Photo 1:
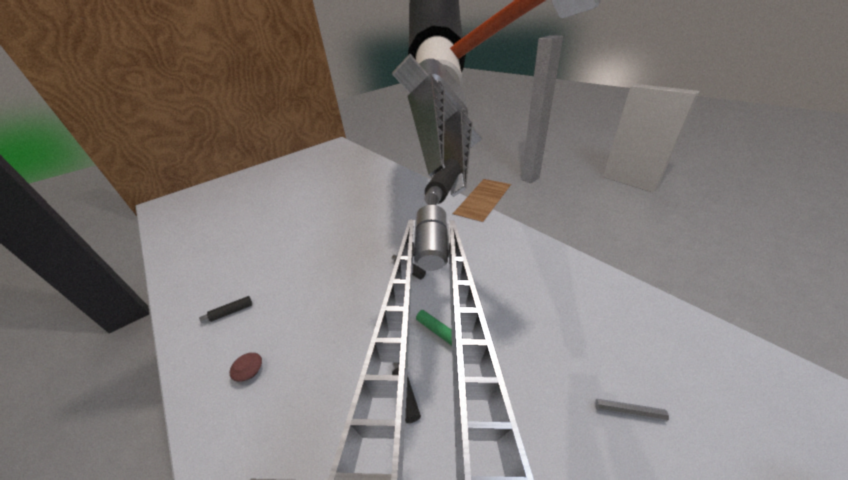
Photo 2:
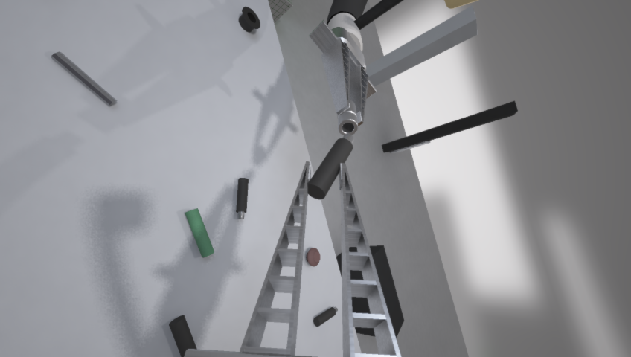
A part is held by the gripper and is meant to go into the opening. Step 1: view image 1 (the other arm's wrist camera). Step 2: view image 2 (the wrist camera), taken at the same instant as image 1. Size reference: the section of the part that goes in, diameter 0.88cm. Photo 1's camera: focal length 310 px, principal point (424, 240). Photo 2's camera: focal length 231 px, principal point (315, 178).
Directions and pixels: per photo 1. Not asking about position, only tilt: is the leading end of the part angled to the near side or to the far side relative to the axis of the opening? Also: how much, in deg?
near side, 19°

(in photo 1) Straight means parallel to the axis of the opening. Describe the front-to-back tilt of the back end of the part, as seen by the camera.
Leaning away from the camera
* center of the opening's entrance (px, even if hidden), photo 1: (431, 215)
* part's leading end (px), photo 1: (431, 199)
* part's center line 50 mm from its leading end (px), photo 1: (448, 172)
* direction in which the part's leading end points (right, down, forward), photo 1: [-0.27, 0.49, -0.83]
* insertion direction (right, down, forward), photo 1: [-0.02, 0.76, -0.65]
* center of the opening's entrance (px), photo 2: (348, 128)
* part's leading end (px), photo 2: (348, 138)
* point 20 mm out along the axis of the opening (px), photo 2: (349, 143)
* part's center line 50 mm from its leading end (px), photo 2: (321, 182)
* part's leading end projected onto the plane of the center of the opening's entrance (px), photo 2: (348, 128)
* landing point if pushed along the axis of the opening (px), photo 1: (431, 215)
